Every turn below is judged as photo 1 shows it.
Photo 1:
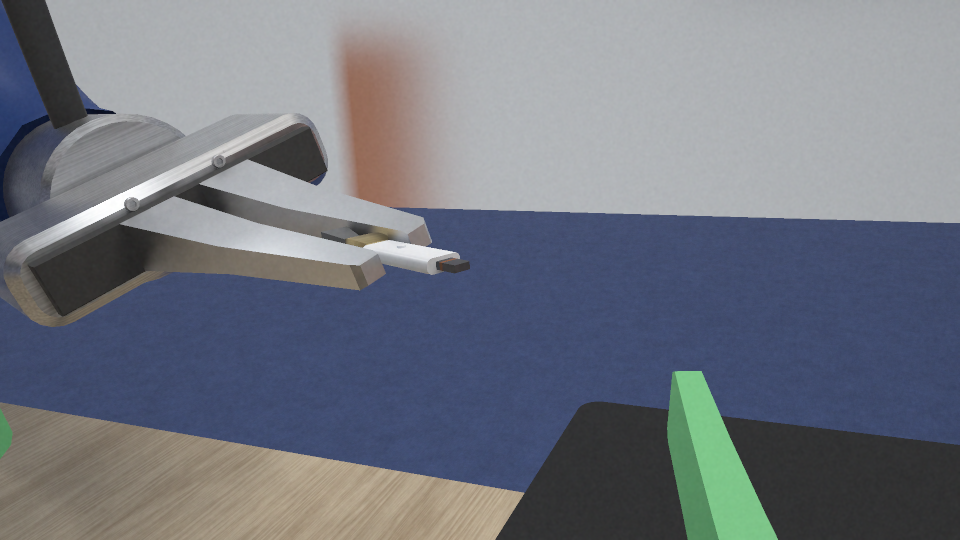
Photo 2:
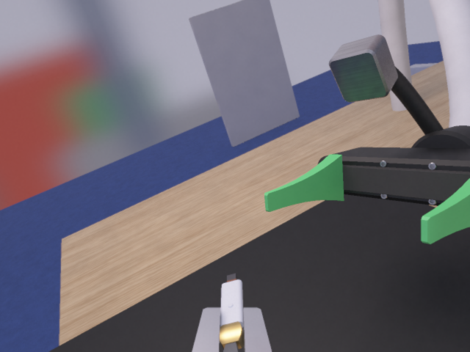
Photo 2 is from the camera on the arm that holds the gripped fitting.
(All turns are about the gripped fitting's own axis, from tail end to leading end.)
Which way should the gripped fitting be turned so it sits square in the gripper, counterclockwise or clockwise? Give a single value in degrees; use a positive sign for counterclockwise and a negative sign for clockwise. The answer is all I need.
18
